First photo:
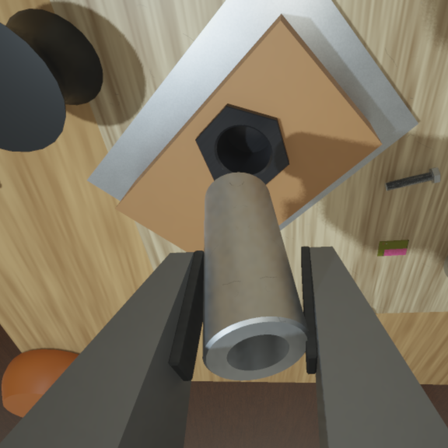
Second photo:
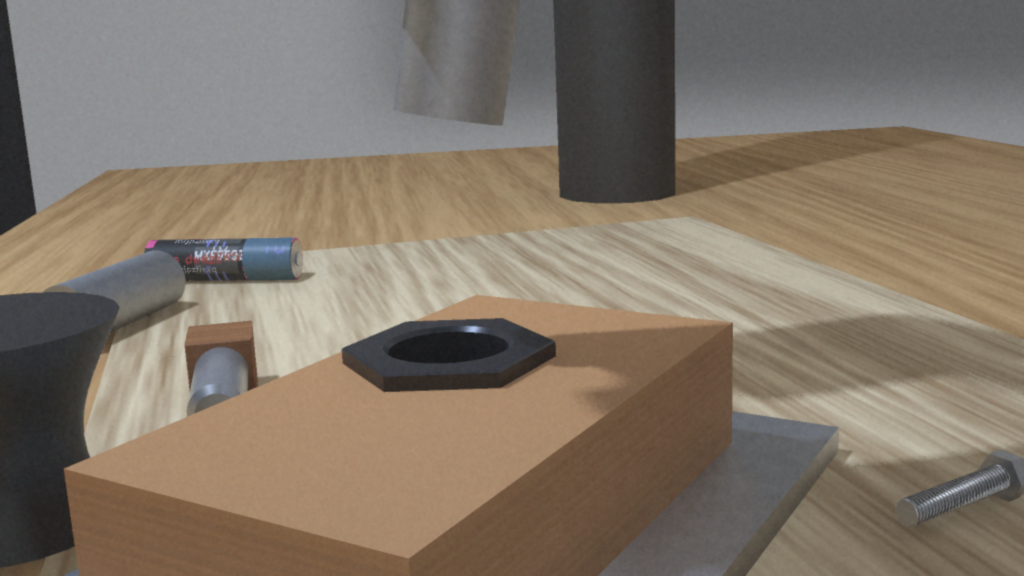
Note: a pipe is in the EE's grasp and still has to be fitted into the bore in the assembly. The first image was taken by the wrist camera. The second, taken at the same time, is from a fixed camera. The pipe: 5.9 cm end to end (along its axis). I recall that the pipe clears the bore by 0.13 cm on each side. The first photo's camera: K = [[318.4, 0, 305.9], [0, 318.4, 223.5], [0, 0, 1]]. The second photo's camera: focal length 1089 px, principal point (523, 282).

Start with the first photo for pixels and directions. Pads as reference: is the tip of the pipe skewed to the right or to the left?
Left
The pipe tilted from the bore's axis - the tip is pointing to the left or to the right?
Left
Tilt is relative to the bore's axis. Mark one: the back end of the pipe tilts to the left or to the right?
right
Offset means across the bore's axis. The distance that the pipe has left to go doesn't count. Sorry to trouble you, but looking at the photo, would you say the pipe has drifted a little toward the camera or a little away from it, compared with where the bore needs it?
toward
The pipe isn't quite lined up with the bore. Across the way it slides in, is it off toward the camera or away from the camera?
toward
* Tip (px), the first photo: (238, 201)
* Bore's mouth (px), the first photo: (243, 152)
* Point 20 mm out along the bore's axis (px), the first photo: (238, 173)
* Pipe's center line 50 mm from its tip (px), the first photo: (254, 318)
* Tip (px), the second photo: (447, 117)
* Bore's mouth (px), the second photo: (448, 343)
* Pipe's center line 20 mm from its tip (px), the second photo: (460, 17)
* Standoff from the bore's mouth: 46.7 mm
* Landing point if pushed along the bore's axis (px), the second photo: (459, 337)
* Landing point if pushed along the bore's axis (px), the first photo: (250, 145)
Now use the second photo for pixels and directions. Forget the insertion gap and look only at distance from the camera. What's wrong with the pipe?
Too far from the camera.
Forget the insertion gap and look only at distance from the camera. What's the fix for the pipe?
Move it toward the camera.
